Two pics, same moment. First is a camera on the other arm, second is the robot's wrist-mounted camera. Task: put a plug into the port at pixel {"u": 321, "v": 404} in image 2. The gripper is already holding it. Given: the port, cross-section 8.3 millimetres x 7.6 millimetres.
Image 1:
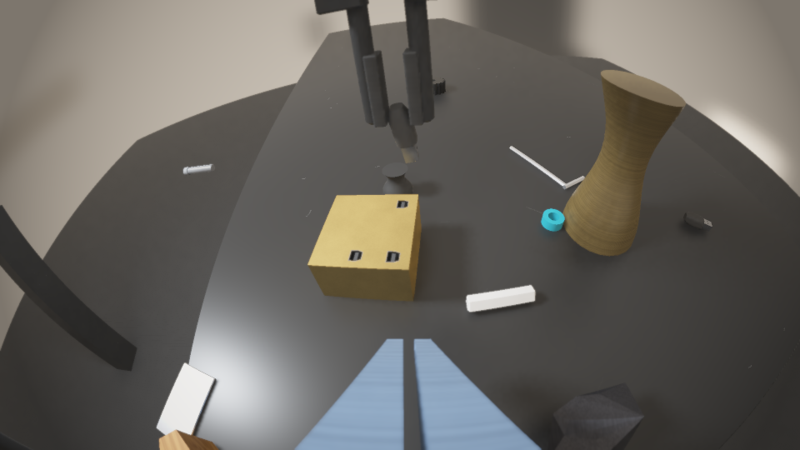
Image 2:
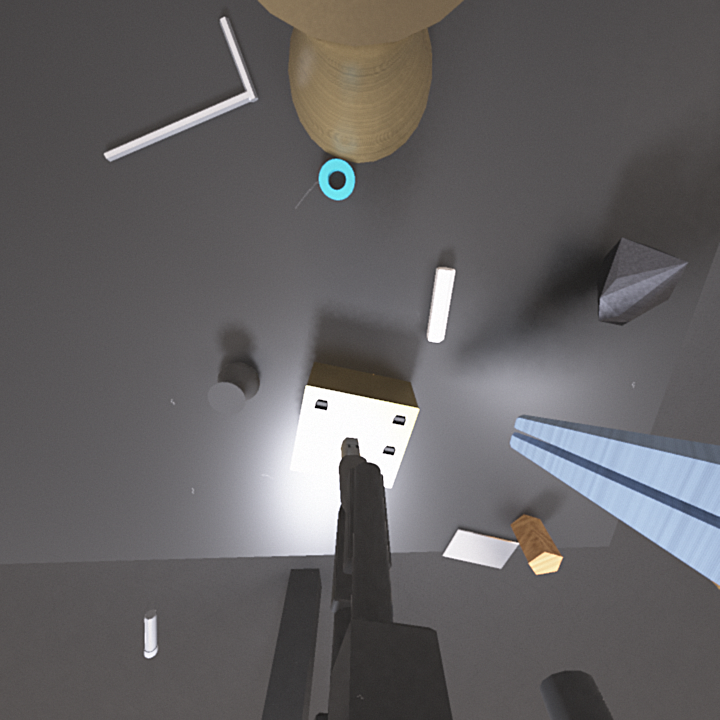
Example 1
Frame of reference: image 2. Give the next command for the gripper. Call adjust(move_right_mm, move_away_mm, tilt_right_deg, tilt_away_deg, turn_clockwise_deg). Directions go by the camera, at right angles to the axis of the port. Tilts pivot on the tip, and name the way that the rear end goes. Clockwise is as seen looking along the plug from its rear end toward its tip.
adjust(-17.0, 11.3, -7, -9, 0)
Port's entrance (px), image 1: (402, 204)
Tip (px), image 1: (412, 158)
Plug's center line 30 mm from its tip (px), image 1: (398, 113)
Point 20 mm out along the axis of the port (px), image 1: (399, 181)
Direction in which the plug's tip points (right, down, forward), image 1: [0.25, 0.62, 0.74]
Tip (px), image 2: (350, 442)
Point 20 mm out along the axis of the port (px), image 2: (317, 423)
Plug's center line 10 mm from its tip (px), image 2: (352, 459)
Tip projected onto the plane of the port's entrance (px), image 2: (352, 391)
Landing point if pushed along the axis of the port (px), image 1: (418, 219)
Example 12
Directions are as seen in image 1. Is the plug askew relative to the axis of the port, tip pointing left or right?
Right
